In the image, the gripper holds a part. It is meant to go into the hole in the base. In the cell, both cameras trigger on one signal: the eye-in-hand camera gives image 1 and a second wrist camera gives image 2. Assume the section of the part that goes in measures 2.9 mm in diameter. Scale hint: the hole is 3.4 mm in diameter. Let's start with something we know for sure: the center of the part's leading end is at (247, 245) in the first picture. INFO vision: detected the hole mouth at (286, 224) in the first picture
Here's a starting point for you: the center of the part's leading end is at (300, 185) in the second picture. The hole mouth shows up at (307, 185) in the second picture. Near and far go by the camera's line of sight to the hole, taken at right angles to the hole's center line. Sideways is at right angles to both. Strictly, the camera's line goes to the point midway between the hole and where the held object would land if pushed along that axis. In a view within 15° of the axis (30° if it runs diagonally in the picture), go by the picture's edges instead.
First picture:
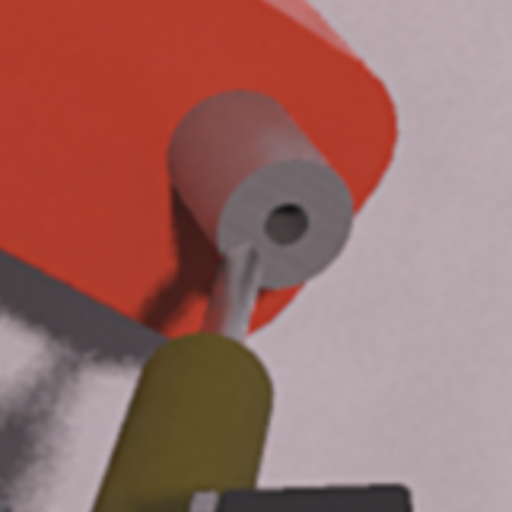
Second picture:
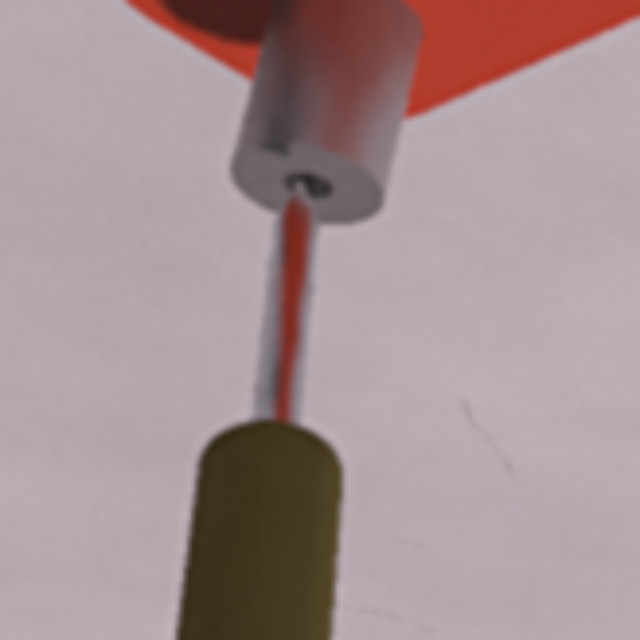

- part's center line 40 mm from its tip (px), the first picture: (178, 489)
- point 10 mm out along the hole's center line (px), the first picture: (332, 285)
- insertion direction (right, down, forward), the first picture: [-0.41, -0.38, 0.83]
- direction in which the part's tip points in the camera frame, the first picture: [-0.03, -0.29, 0.96]
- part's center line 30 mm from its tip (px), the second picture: (267, 509)
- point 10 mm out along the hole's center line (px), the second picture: (275, 317)
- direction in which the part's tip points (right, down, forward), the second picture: [0.01, -0.63, 0.78]
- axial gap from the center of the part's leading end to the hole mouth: 2.1 mm
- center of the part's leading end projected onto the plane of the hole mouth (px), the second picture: (306, 157)
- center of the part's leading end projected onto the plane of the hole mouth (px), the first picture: (238, 233)
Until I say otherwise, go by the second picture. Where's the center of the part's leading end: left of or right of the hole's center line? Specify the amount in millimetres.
left, 0.5 mm
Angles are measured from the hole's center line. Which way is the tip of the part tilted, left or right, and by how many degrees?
Left, 5 degrees
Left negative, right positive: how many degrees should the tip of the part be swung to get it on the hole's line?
5°
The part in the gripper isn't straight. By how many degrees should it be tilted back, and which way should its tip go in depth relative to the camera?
23°, tip toward the camera
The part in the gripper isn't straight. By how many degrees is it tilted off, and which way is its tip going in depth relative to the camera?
23°, tip away from the camera
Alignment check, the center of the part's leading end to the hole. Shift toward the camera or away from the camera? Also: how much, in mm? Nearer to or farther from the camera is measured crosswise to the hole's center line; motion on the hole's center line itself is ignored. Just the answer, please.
away, 3.6 mm
